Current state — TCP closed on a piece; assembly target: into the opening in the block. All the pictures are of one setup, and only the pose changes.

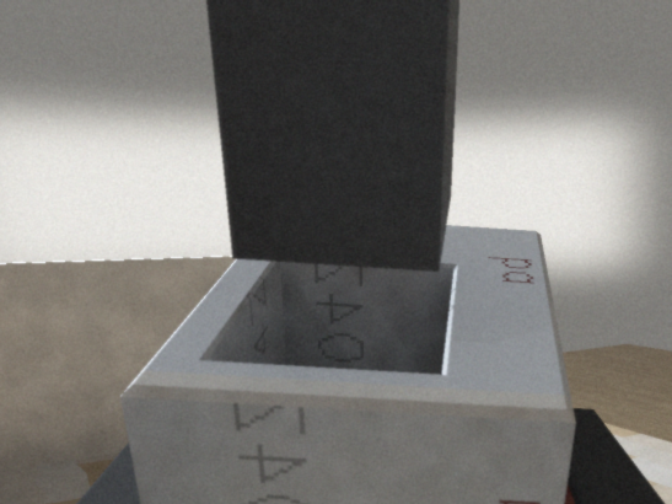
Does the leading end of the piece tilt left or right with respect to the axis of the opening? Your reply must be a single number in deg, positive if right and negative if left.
0
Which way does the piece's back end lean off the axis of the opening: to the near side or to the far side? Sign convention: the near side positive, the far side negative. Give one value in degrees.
0
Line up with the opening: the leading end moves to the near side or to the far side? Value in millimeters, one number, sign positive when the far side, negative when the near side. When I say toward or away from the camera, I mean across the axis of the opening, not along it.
-0.2
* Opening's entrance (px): (348, 304)
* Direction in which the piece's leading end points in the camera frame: [-0.07, 0.88, 0.48]

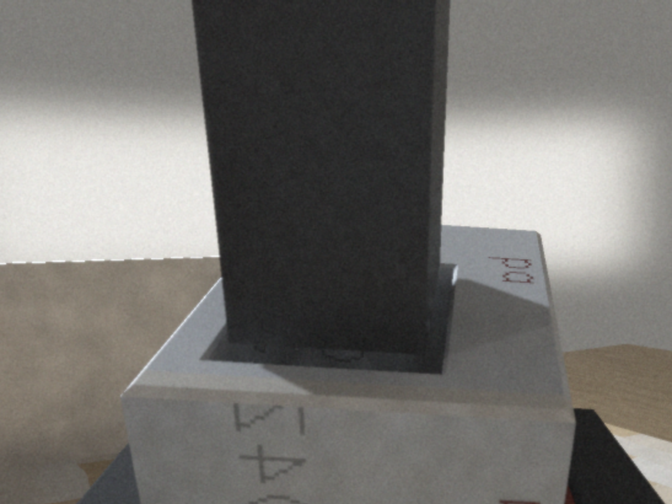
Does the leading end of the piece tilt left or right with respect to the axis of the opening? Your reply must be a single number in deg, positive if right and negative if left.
0
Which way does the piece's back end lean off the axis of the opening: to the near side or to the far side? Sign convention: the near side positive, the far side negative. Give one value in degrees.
0
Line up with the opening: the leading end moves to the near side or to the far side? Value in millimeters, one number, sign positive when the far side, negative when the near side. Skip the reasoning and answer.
0.0
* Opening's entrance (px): (348, 304)
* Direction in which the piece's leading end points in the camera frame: [-0.07, 0.88, 0.48]

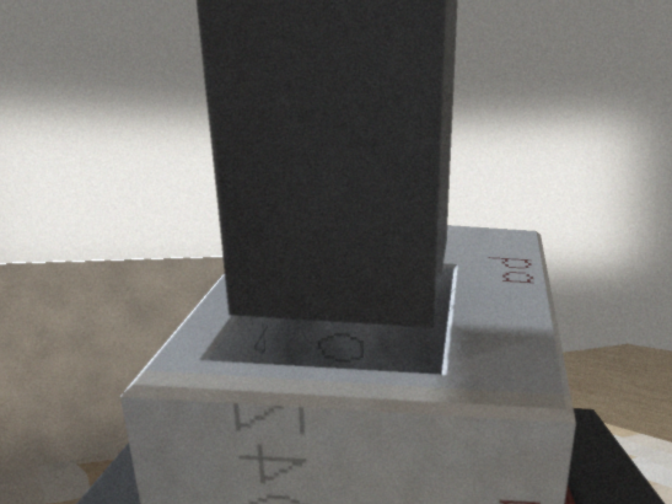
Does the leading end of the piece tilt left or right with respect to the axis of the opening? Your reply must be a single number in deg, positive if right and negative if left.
0
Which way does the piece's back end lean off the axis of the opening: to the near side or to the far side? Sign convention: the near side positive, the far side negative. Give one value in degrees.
0
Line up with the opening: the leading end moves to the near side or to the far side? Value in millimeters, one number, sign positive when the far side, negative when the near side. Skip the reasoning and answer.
1.3
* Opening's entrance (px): (348, 304)
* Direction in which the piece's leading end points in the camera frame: [-0.07, 0.88, 0.47]

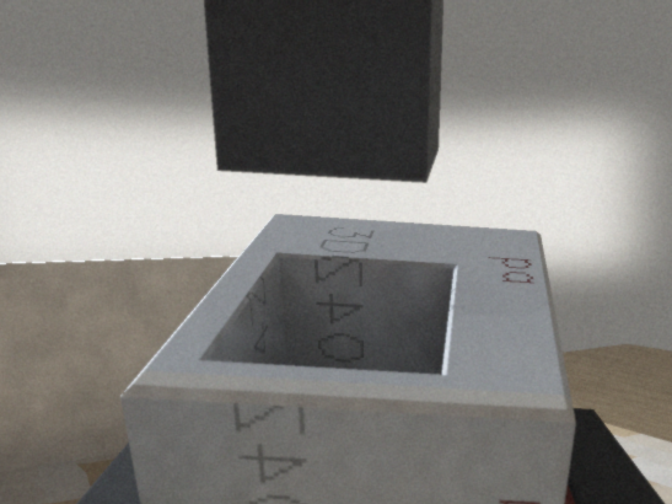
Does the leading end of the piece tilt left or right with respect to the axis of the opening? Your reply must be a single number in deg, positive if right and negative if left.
-1
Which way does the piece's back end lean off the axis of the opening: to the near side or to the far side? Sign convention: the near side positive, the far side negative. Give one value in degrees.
-6
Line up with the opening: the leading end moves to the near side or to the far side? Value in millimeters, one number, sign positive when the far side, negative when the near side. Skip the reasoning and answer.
-2.8
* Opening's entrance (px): (348, 304)
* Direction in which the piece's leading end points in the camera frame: [-0.06, 0.92, 0.39]

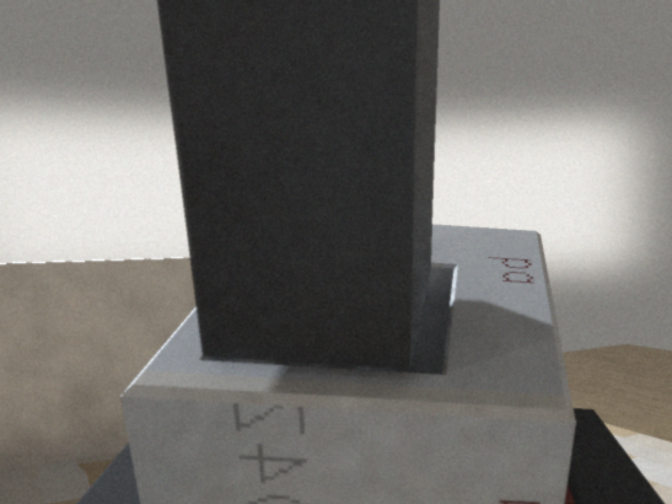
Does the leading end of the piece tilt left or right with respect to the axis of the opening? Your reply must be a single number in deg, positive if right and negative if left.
0
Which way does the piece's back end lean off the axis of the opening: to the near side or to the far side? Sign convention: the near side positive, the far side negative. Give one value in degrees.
0
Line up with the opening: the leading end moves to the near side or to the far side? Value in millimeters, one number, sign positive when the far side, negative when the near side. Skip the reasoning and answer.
3.2
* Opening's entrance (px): (348, 304)
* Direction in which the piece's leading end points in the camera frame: [-0.07, 0.88, 0.48]

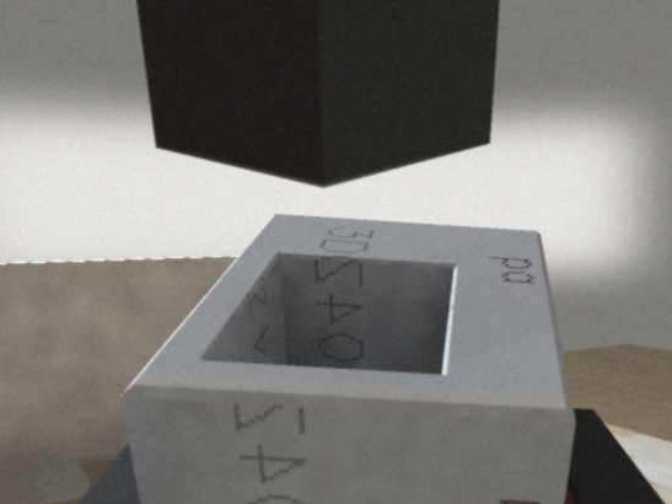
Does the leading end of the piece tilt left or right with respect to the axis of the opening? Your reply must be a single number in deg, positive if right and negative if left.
0
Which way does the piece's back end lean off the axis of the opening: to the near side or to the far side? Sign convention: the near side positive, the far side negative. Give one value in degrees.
-1
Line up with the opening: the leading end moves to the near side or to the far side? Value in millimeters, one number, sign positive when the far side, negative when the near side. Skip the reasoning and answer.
4.0
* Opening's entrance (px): (348, 304)
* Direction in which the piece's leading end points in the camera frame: [-0.07, 0.89, 0.46]

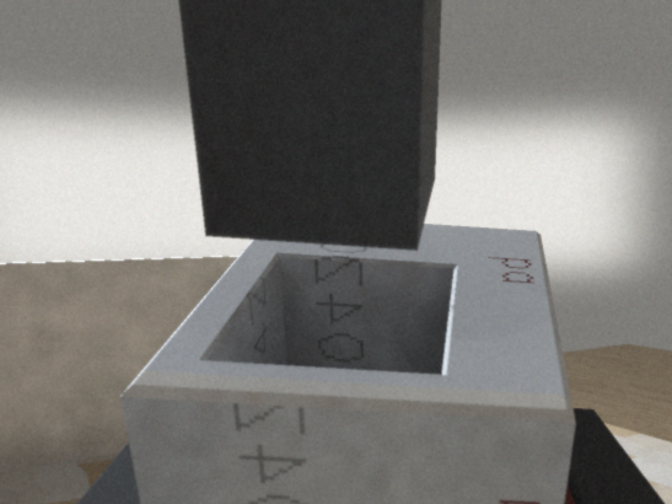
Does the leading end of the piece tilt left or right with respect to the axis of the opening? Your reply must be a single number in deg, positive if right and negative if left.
0
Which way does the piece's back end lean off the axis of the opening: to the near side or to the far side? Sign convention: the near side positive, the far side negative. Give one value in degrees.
0
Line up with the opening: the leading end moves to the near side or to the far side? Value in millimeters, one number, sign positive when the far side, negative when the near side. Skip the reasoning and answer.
0.1
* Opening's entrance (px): (348, 304)
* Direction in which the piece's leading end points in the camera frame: [-0.07, 0.88, 0.47]

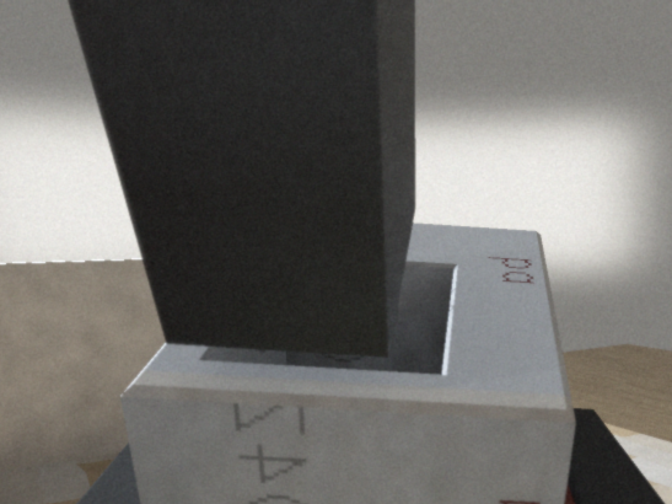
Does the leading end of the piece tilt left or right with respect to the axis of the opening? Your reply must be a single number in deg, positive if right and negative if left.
3
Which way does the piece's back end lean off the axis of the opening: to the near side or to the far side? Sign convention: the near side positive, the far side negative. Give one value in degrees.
13
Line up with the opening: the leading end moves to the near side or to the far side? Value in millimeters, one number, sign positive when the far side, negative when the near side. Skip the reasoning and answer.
5.8
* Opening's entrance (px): (348, 304)
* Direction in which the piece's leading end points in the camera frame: [-0.06, 0.75, 0.66]
